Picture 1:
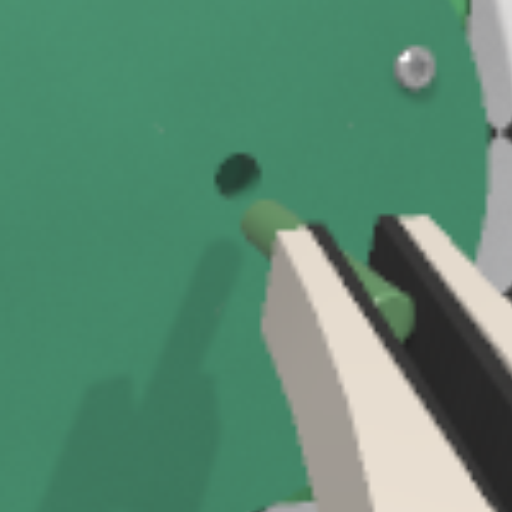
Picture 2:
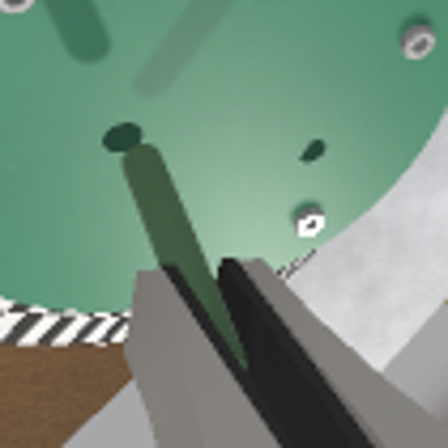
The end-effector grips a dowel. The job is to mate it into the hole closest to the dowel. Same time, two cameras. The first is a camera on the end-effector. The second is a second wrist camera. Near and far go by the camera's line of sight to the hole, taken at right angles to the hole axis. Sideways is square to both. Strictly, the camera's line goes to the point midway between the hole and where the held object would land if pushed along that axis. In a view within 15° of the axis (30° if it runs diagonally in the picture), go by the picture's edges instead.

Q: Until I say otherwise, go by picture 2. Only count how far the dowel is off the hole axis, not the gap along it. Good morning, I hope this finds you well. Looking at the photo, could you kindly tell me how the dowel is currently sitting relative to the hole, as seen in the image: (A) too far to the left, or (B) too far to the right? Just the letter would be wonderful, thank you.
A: B
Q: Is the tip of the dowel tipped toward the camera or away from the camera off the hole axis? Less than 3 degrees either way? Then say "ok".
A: ok
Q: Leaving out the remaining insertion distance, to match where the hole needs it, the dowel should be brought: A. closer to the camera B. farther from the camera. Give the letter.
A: B
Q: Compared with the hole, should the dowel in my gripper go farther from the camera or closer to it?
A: It should go farther from the camera.
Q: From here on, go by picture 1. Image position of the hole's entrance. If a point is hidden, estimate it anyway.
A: (238, 177)
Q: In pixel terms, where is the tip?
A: (263, 221)
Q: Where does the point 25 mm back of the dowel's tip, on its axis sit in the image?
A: (365, 303)
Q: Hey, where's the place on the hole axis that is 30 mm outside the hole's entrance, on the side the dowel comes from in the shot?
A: (369, 241)
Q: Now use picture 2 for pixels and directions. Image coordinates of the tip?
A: (139, 157)
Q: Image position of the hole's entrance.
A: (123, 137)
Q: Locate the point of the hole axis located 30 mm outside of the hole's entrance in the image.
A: (184, 348)
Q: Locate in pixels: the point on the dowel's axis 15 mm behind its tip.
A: (180, 256)
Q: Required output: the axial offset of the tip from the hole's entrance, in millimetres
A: 6.5 mm
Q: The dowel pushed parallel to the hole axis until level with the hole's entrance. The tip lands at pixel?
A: (126, 117)
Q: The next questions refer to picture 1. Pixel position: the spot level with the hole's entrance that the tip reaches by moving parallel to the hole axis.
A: (239, 208)
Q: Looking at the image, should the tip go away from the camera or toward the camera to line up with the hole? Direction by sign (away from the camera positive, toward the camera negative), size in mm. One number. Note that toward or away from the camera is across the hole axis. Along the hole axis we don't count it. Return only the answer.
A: -1.8
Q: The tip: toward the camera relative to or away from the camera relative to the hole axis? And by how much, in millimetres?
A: away, 1.8 mm
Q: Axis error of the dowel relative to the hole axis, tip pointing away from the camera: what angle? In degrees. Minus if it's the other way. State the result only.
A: 1
